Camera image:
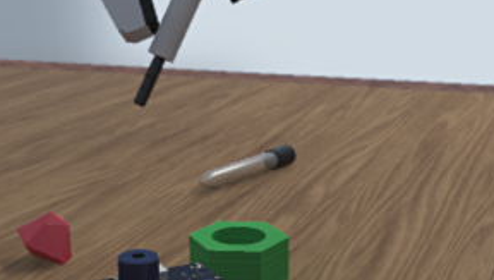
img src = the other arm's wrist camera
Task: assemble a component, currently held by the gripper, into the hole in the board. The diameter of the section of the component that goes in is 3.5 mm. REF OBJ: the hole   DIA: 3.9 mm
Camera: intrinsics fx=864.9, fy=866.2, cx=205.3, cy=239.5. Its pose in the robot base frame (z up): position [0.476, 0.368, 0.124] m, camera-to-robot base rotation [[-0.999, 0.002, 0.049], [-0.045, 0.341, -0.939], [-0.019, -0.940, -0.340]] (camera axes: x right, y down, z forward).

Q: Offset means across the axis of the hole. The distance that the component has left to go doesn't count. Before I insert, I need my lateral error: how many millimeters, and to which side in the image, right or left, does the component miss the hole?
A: 2.1 mm, right

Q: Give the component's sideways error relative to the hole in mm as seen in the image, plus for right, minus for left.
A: +2.1 mm

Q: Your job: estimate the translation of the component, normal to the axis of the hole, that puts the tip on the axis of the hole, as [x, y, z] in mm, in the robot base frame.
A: [1.7, 2.7, 0.0]

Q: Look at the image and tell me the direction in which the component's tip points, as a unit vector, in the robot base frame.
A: [0.43, 0.25, -0.87]

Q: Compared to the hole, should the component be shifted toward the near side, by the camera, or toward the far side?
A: Toward the near side, 2.5 mm.

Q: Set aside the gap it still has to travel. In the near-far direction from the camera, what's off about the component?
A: It's too far from the camera.

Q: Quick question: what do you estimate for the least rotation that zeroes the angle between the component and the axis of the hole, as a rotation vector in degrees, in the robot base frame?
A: [-15, 26, 0]

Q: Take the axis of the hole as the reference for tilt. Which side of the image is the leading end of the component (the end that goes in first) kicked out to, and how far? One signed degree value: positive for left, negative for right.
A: 27.1°

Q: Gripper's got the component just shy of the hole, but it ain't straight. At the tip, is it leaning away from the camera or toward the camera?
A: Toward

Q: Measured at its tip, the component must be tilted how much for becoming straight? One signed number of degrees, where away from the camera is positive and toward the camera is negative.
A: +12.2°

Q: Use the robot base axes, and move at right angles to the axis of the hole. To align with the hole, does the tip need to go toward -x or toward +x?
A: +x

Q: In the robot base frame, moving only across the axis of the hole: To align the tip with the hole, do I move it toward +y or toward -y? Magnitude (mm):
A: +y, 2.7 mm
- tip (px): [138, 105]
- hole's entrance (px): [138, 255]
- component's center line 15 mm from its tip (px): [161, 53]
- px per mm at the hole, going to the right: 3.6
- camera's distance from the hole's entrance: 24.5 cm
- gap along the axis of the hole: 42.2 mm
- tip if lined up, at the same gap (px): [130, 107]
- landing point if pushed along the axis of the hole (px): [145, 252]
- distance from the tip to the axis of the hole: 3.2 mm
